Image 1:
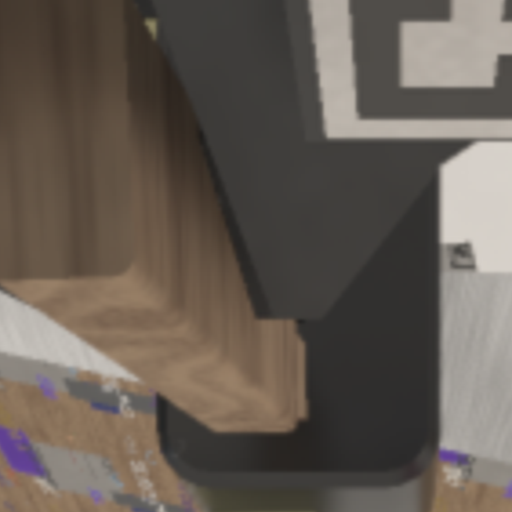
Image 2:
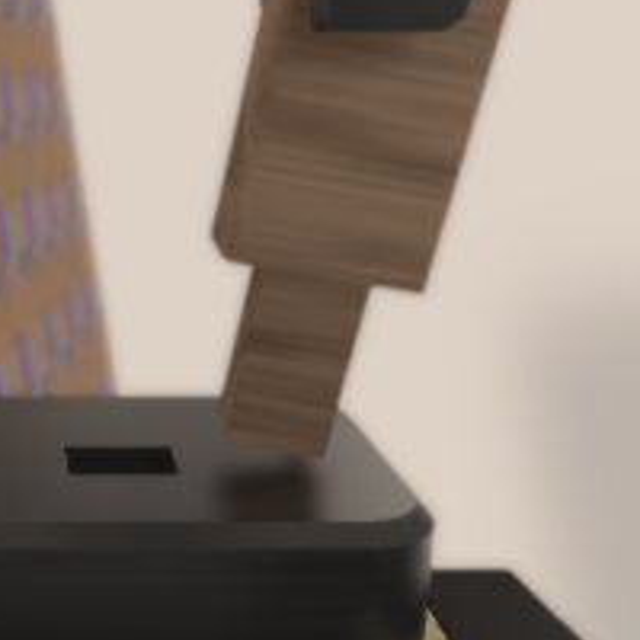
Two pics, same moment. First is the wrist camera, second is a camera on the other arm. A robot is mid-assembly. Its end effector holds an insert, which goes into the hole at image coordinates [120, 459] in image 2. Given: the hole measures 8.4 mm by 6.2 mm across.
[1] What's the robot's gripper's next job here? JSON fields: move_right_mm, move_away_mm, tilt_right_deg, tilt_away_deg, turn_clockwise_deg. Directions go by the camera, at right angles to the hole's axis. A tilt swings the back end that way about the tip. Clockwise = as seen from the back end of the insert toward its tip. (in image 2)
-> {"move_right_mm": -11.3, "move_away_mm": -2.6, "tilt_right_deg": -10, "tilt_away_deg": 3, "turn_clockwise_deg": 0}
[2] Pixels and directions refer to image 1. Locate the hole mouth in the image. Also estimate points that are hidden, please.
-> (274,284)
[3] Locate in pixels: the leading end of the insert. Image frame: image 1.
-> (281,383)
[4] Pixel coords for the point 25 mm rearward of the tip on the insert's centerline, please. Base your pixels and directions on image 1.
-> (222,318)
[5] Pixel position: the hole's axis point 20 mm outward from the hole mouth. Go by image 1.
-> (247,176)
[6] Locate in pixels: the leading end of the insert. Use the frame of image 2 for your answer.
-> (268,437)
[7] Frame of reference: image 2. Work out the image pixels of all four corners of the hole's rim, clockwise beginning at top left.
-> (66,446), (169,446), (179,474), (68,474)
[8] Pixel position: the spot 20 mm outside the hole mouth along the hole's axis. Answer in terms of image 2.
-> (126,203)
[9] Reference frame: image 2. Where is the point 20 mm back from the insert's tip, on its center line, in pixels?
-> (332,188)
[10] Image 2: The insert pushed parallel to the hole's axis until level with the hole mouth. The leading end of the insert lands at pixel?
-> (267,456)
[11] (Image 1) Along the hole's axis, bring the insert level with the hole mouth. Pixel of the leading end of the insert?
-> (282,389)
